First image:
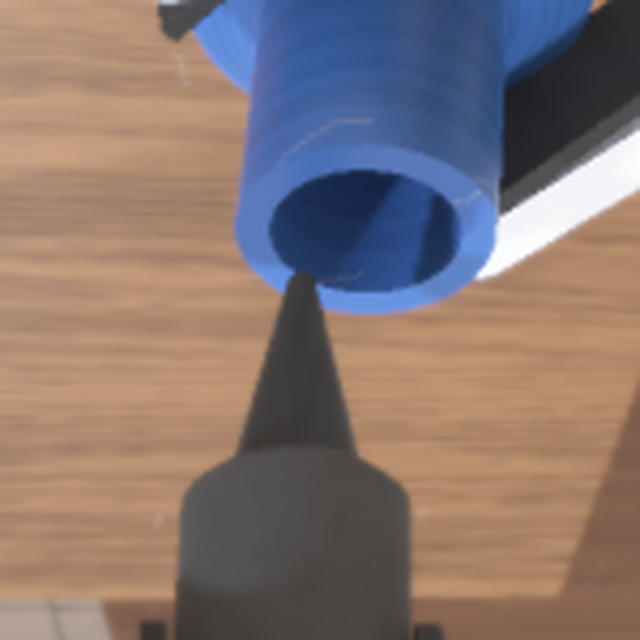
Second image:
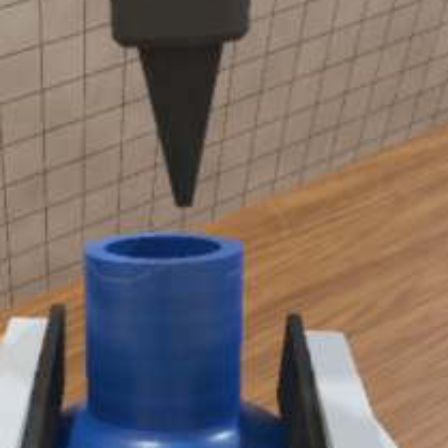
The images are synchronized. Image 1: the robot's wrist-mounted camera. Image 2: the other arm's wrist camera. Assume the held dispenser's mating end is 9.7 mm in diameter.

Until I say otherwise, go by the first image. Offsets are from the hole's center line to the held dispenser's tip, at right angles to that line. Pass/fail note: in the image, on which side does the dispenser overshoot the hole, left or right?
Left
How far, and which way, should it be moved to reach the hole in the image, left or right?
4.1 mm right
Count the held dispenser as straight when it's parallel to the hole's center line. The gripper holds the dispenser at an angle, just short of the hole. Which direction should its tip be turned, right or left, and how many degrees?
Right, 3 degrees
